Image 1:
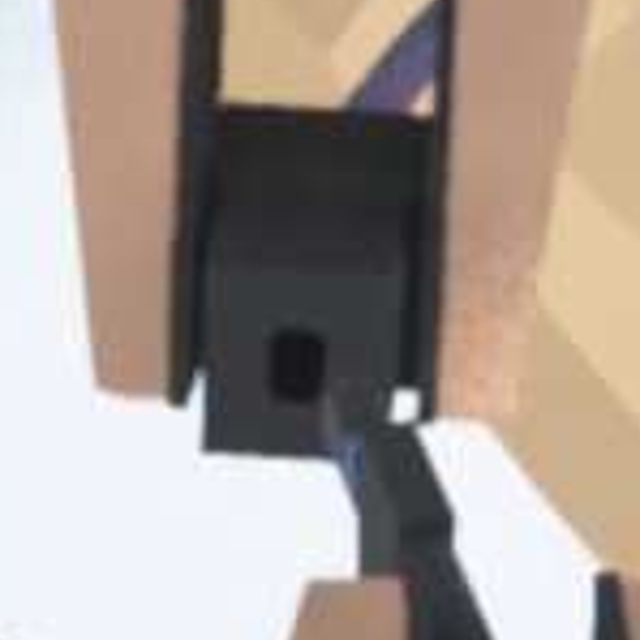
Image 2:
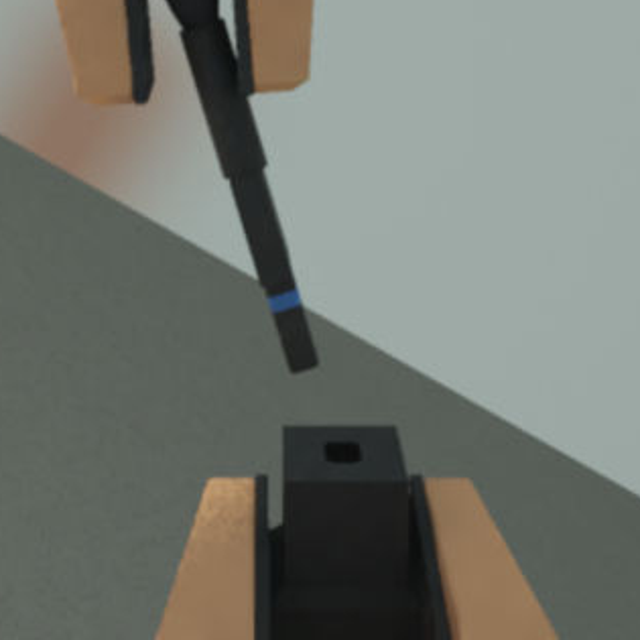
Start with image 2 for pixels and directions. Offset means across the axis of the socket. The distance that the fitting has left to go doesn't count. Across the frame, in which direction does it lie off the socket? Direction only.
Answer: left
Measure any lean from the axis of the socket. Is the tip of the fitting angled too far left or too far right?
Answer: Too far right
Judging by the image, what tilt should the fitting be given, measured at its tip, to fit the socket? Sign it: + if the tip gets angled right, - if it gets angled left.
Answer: -16°
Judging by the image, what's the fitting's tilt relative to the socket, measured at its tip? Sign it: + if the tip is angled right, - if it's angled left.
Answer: 16°
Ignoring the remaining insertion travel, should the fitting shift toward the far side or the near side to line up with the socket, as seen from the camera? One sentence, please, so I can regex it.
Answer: It should shift toward the far side.
